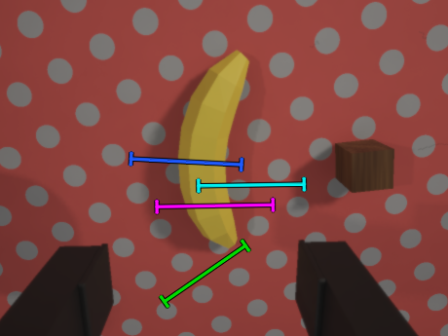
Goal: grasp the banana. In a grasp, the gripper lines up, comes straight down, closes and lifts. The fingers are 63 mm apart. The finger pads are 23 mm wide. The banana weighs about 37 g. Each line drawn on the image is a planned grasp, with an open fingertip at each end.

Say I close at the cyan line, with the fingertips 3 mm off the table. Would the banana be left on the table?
Yes.
